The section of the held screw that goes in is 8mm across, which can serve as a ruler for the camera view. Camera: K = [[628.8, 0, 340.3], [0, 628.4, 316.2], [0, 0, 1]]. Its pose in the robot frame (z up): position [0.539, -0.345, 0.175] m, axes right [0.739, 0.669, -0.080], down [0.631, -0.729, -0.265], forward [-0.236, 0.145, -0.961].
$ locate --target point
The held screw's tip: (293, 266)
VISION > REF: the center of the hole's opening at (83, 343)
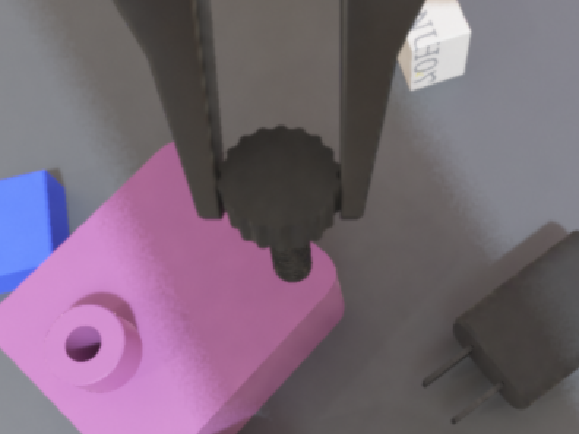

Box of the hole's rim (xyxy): [65, 325, 101, 362]
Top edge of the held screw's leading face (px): (293, 249)
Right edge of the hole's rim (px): (101, 343)
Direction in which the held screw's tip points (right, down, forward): [0.00, 0.38, 0.93]
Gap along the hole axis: 23.3 mm
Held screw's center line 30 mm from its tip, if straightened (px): (263, 199)
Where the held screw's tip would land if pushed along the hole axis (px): (308, 299)

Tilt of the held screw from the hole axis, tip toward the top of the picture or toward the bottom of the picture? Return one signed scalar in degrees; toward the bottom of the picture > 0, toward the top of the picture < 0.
7

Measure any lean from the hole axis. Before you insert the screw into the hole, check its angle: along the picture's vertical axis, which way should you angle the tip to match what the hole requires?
Up

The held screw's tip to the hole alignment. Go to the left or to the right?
Left

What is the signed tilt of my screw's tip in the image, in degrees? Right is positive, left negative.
-5°

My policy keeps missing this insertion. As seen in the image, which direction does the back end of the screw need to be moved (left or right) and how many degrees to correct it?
Left, 5 degrees

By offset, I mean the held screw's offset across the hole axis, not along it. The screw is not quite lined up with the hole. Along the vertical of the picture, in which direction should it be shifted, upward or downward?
Downward

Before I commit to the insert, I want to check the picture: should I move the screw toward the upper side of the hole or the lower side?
Move it toward the lower side in the picture.

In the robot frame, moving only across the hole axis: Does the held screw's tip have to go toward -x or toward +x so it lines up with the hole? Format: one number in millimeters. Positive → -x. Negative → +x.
33.6

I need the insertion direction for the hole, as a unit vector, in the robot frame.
[0.00, 0.00, -1.00]

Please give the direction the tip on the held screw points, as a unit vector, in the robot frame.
[0.02, -0.14, -0.99]

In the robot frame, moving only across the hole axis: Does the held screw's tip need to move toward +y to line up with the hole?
No

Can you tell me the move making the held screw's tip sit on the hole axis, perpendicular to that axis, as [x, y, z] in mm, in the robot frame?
[-33.6, -43.5, 0.0]
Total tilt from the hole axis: 8°
